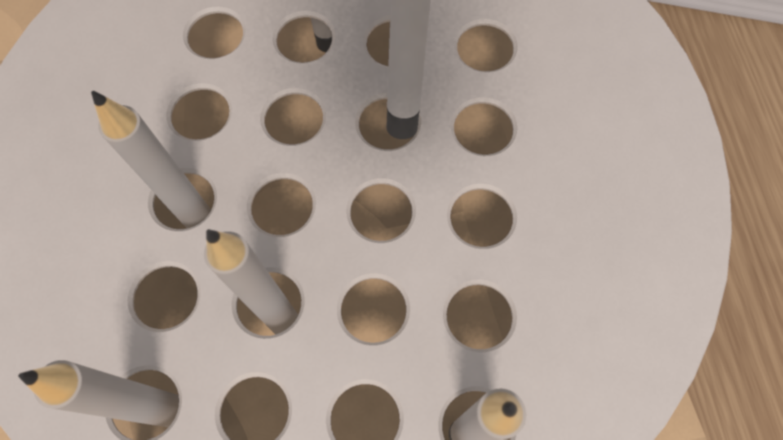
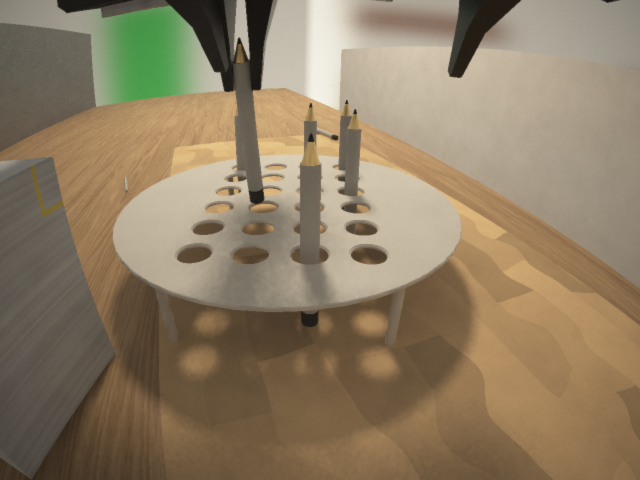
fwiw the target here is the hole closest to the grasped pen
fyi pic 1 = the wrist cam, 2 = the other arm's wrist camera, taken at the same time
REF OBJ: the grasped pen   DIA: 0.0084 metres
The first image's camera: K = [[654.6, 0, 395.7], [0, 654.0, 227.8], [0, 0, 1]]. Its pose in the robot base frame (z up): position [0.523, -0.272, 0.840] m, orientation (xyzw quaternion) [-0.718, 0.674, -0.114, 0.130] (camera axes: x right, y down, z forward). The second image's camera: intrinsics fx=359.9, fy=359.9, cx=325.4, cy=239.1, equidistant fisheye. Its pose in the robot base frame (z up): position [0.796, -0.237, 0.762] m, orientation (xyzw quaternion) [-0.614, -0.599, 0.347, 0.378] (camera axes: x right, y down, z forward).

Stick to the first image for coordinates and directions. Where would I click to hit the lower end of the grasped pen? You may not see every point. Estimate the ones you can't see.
[401, 129]
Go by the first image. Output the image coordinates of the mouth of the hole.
[388, 121]
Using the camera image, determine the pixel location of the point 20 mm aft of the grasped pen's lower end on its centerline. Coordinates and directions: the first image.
[405, 74]
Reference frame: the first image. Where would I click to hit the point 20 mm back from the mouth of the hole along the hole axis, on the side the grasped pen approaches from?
[386, 80]
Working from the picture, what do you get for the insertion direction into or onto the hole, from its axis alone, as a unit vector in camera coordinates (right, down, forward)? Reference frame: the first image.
[0.01, 0.34, 0.94]
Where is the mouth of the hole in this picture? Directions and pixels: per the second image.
[263, 206]
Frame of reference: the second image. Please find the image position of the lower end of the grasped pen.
[257, 200]
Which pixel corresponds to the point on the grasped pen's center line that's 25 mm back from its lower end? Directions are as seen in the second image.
[252, 162]
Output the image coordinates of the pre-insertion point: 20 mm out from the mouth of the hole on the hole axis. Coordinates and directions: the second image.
[262, 172]
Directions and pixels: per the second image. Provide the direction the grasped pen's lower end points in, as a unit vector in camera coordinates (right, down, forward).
[0.00, 0.75, 0.66]
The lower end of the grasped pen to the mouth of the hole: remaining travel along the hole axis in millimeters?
2 mm
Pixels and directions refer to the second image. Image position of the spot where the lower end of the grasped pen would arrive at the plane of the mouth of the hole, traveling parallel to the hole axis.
[257, 204]
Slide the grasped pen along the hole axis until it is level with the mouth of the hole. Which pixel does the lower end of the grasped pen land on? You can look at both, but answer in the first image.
[401, 133]
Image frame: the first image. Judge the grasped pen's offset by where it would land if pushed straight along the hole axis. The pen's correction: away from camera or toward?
Away from the camera.
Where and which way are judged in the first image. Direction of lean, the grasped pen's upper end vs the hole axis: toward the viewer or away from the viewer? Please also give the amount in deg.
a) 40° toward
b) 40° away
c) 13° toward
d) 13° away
d
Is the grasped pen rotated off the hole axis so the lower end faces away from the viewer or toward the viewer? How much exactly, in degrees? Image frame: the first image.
13° toward
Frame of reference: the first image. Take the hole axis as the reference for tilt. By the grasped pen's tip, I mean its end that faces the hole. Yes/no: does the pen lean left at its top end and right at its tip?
no
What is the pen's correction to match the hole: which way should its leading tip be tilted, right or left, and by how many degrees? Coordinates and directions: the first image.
Right, 3 degrees
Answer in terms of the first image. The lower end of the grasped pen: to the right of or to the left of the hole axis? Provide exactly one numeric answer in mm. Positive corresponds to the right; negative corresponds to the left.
4
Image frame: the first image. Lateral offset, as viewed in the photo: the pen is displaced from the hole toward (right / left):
Right
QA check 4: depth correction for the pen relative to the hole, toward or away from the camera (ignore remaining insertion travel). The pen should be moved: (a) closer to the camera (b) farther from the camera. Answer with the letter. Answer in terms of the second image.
a
